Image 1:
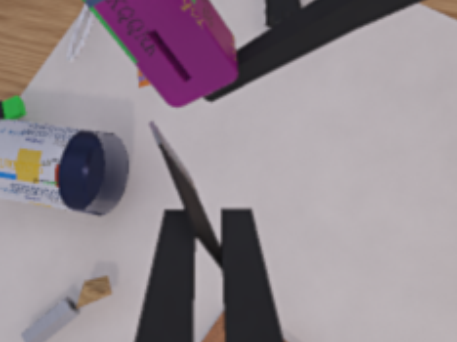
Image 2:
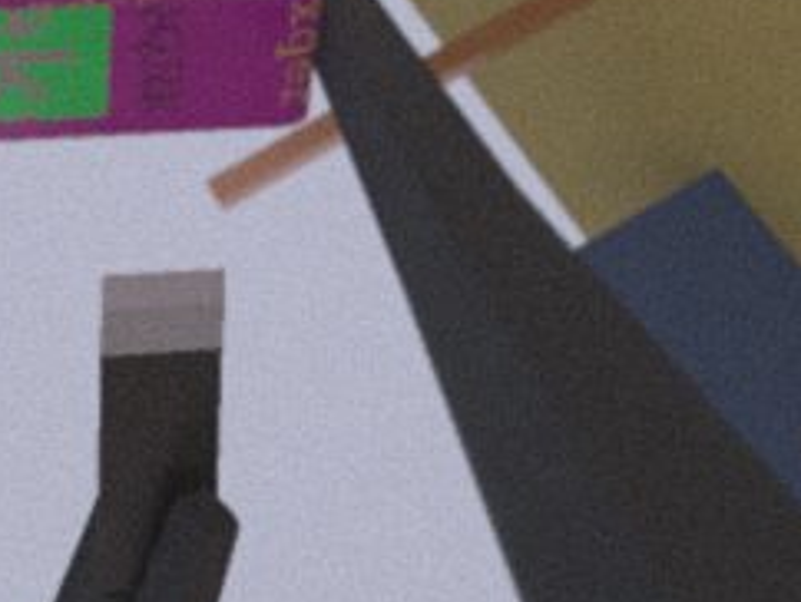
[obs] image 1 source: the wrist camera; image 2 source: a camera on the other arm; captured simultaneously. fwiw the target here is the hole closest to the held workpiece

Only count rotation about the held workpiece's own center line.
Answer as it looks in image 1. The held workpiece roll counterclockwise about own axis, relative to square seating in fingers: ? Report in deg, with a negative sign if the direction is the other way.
29
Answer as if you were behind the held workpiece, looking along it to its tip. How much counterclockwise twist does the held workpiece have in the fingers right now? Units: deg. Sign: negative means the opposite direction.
29
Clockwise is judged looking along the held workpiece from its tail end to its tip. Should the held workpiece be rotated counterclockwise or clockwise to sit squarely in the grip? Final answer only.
Clockwise
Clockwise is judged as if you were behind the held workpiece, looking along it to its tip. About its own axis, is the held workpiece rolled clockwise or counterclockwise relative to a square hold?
Counterclockwise
